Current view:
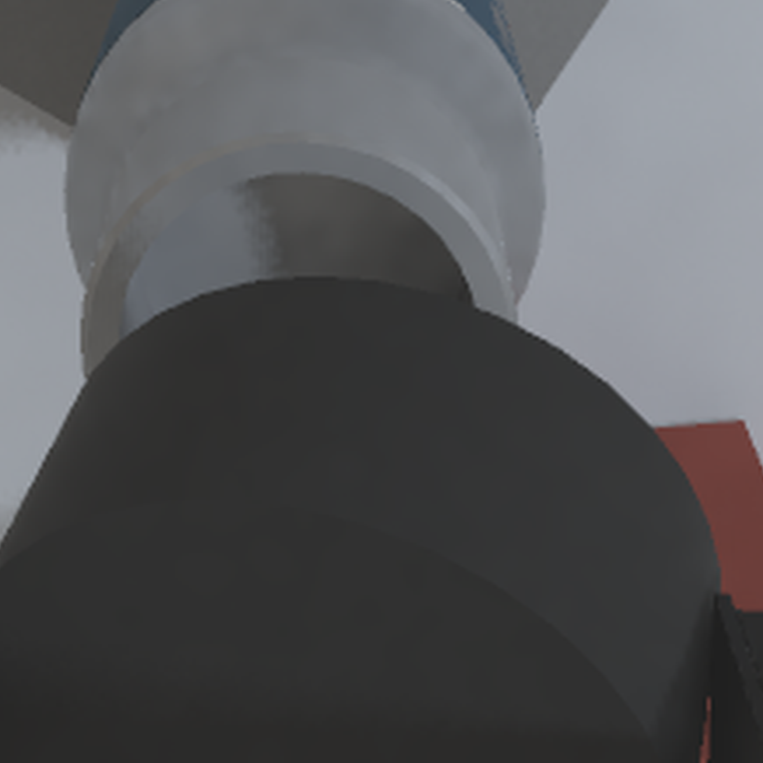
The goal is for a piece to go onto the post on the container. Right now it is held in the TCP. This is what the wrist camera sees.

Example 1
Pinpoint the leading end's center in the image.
[379, 549]
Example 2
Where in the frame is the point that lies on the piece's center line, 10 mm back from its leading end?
[322, 725]
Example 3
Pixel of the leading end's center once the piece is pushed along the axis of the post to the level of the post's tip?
[371, 353]
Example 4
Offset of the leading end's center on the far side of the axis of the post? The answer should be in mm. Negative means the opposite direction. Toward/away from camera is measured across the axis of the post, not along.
0.4
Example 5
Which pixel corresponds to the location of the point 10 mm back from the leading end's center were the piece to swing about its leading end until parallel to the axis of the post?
[384, 669]
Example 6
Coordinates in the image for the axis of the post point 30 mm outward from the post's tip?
[288, 635]
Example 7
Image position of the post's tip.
[298, 345]
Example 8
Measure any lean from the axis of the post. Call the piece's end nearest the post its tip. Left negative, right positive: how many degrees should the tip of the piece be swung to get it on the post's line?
-14°
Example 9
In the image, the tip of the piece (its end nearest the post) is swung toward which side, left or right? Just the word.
right
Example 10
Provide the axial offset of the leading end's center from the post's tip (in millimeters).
21.8 mm
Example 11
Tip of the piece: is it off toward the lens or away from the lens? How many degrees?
Toward the lens, 17°
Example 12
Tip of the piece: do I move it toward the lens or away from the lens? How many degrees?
Away from the lens, 17°
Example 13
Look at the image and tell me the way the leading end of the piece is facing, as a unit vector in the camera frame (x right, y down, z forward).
[0.26, -0.47, 0.84]
